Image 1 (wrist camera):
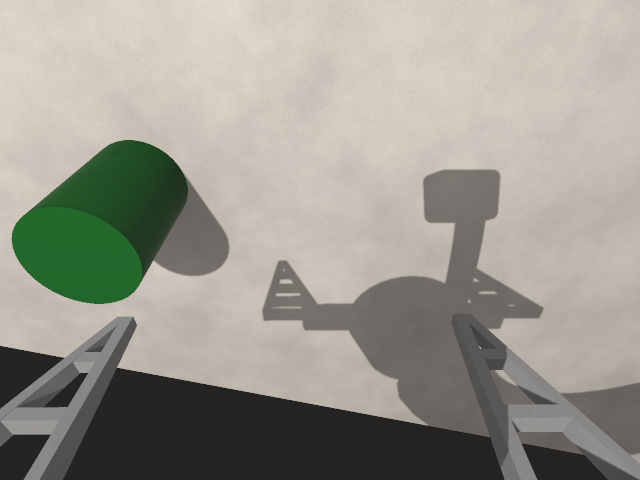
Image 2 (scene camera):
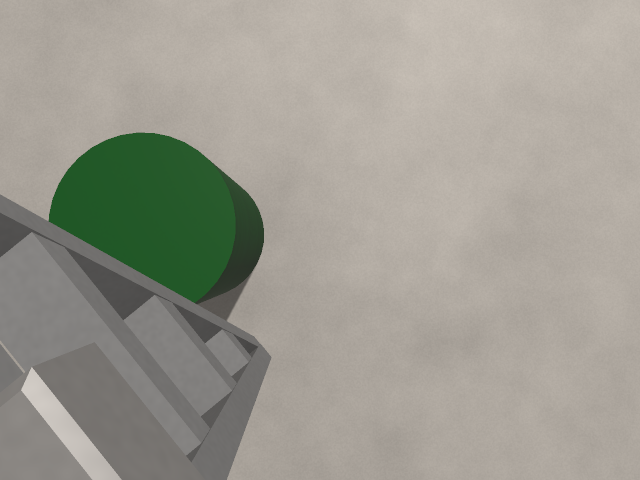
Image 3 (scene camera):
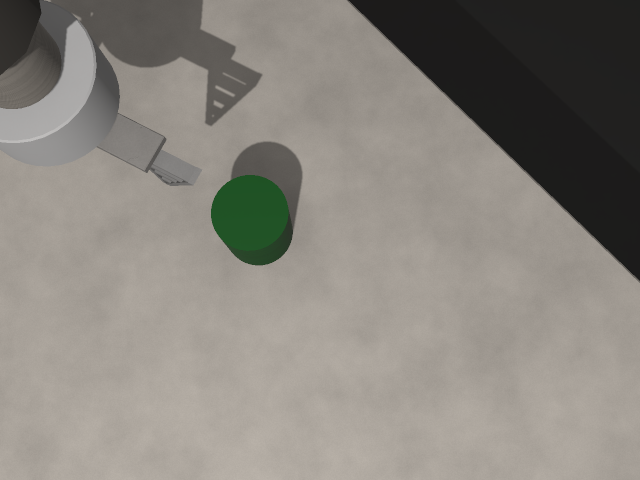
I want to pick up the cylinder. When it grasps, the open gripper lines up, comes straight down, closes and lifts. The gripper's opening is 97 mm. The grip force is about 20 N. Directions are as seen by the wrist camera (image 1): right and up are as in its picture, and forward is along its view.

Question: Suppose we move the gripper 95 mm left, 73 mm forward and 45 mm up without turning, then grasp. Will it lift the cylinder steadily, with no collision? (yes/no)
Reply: yes
